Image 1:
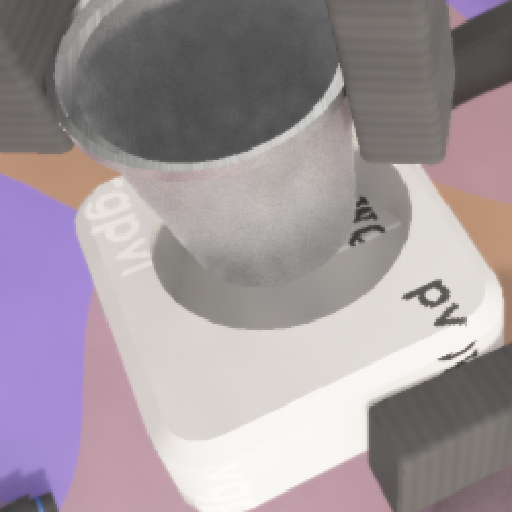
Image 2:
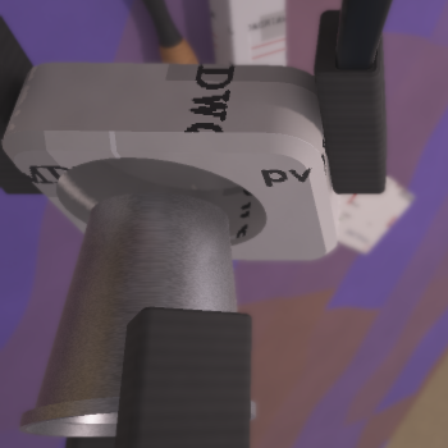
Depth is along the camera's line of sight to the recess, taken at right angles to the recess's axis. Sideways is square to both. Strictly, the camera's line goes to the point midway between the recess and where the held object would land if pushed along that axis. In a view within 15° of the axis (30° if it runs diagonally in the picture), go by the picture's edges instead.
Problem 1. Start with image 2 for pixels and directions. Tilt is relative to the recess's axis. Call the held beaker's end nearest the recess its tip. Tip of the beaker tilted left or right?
Left

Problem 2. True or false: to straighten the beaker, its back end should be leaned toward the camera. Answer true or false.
true

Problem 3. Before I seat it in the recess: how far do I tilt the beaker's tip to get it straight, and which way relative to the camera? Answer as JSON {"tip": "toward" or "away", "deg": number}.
{"tip": "away", "deg": 2}

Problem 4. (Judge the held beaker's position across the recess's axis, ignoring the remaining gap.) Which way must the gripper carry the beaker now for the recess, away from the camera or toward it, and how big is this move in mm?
Toward the camera, 1.3 mm.
